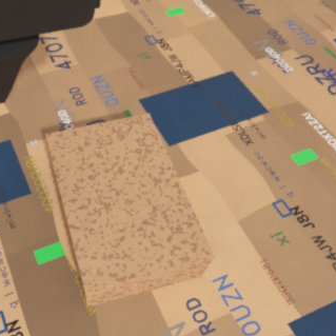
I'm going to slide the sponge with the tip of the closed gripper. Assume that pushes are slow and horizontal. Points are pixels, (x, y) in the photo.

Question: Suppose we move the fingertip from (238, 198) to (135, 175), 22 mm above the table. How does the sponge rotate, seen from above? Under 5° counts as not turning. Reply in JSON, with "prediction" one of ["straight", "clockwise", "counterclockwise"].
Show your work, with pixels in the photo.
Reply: In the photo, it goes mostly left.
The center of mass is at (120, 203). Projected to the push's height, it's at (121, 194).
The push's line passes above the center of mass.
Pushing left, above the center of mass, turns it counterclockwise.
Answer: {"prediction": "counterclockwise"}
